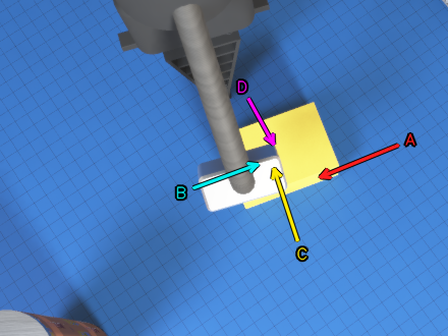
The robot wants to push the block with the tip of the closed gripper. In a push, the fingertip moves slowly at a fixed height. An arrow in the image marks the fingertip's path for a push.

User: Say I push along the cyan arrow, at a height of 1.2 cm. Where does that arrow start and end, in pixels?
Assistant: From [193, 187] to [257, 164]

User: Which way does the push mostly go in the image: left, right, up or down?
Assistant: right

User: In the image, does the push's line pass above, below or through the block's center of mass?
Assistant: Through it

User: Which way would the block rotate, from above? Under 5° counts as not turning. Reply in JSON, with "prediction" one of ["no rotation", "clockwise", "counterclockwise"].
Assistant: {"prediction": "no rotation"}
